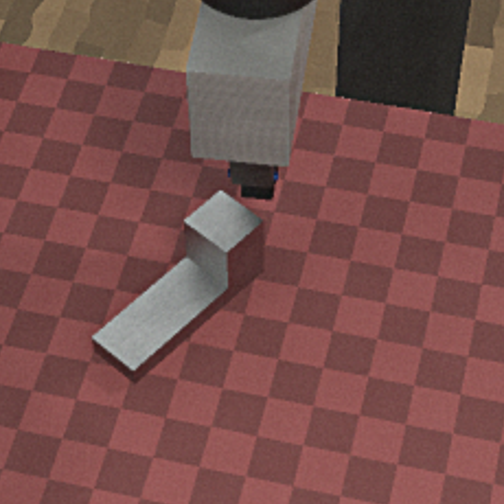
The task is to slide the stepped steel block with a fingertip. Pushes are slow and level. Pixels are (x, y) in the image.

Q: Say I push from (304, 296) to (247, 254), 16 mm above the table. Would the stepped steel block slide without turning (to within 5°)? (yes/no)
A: no

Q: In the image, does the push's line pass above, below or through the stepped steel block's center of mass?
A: Above it

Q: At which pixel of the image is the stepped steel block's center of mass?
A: (197, 277)

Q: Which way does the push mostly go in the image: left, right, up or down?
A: left
